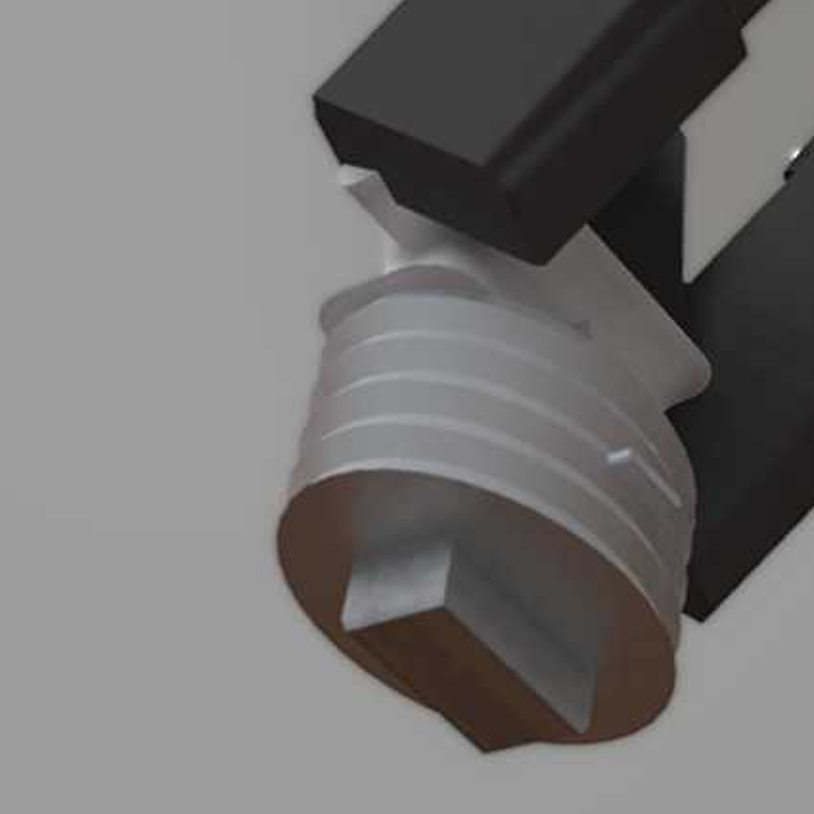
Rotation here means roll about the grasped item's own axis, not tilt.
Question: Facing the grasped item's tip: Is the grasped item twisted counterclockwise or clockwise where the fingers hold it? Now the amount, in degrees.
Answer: Counterclockwise, 16°
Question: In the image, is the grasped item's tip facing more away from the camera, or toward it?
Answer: Toward
